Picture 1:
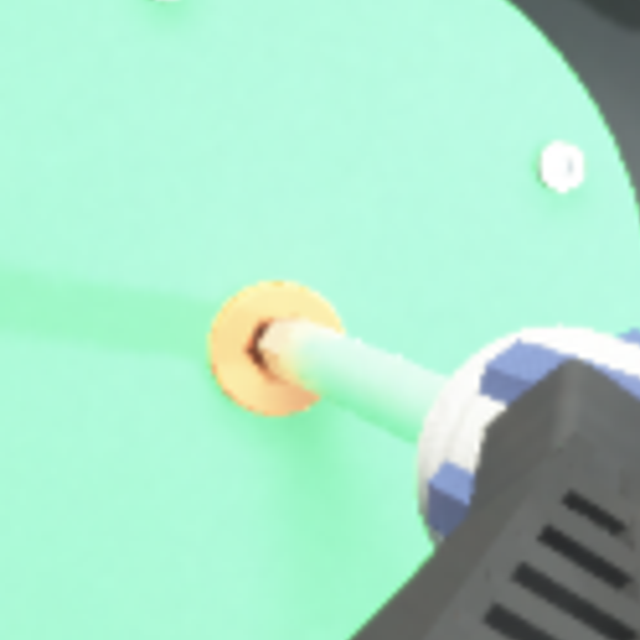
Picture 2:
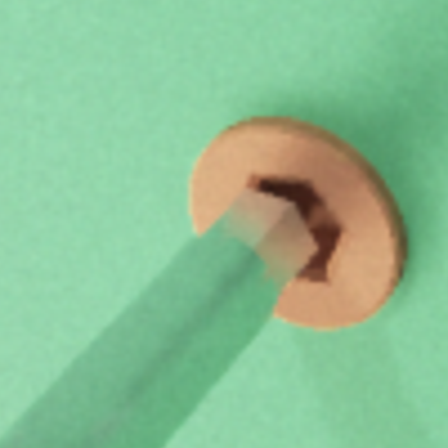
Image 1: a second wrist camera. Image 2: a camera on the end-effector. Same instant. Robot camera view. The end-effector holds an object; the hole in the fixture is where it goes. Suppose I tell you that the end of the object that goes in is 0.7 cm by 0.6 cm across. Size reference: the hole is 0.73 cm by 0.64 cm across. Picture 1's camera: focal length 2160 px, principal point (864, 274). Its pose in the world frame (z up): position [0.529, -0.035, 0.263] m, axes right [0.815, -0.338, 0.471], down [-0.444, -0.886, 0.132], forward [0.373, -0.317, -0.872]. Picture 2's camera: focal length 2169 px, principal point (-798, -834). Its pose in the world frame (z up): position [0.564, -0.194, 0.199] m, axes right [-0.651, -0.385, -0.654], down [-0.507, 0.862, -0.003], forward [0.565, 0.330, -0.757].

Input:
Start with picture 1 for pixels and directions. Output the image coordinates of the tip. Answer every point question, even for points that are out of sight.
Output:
(287, 345)
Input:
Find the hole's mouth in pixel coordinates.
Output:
(280, 351)
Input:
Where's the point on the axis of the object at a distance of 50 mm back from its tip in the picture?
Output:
(420, 406)
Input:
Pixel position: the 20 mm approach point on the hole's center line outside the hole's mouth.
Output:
(324, 381)
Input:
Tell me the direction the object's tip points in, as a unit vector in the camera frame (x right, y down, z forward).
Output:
[-0.48, -0.09, 0.87]
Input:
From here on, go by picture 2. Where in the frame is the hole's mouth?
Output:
(290, 227)
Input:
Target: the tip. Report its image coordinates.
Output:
(271, 231)
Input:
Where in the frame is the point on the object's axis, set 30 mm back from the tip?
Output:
(126, 394)
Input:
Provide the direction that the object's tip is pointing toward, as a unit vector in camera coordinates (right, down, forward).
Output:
[0.69, -0.01, 0.73]
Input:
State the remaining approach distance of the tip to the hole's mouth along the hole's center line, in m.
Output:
0.001 m
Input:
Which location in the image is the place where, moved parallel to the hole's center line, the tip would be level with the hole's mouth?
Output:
(276, 225)
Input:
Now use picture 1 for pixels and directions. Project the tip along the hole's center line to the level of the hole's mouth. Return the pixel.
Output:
(284, 343)
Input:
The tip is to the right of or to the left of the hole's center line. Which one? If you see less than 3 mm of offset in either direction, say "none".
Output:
none
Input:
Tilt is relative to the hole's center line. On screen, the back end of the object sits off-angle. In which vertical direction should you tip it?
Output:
Down
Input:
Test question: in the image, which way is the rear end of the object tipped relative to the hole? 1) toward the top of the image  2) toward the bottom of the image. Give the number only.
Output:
1
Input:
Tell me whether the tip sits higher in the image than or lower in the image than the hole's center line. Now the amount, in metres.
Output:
Higher, 0.001 m
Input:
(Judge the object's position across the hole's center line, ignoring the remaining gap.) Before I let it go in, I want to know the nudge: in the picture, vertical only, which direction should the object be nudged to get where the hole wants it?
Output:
Down
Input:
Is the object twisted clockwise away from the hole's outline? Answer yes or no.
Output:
Yes
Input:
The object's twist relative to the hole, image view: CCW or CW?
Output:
CW
